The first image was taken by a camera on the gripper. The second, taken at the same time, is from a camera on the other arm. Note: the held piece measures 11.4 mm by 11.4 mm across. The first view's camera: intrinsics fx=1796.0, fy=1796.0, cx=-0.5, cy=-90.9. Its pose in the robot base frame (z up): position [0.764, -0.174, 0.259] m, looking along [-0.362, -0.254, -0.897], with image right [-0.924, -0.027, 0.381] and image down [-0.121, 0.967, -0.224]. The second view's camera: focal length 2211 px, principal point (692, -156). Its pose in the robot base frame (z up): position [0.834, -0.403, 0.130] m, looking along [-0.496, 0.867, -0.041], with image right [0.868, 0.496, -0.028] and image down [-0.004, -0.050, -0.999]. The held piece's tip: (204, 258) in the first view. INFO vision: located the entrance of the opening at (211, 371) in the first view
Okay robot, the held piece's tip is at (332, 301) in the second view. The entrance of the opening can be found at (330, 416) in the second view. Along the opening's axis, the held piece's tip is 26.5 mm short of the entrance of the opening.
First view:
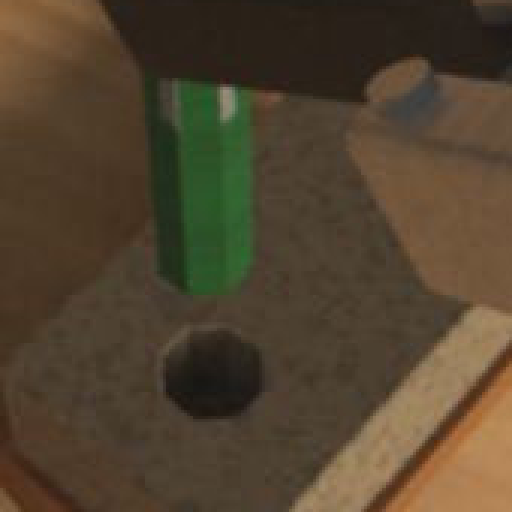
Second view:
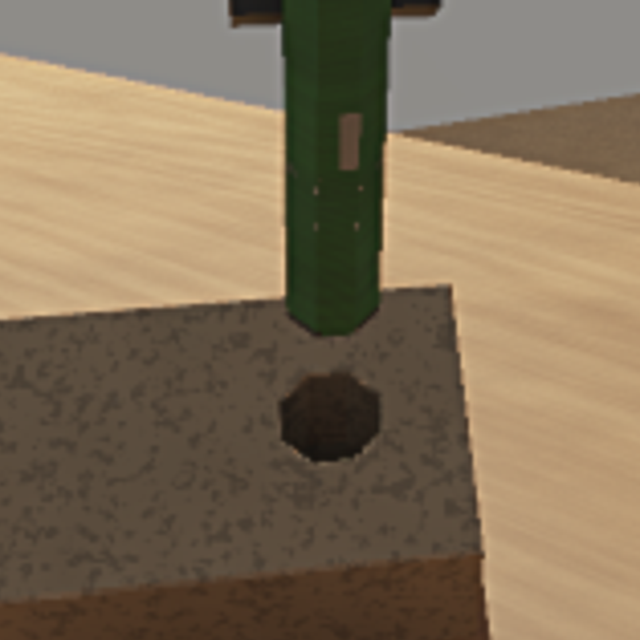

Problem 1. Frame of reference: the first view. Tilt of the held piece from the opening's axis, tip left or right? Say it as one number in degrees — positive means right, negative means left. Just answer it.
-0.2
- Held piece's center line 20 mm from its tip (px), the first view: (199, 159)
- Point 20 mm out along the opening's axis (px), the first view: (206, 288)
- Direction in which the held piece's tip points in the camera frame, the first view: [0.11, 0.70, 0.71]
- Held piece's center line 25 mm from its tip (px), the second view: (333, 177)
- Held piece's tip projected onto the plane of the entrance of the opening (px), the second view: (330, 416)
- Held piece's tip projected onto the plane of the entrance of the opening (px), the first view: (210, 371)

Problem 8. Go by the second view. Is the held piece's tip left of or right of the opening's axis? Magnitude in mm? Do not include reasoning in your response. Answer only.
0.0 mm
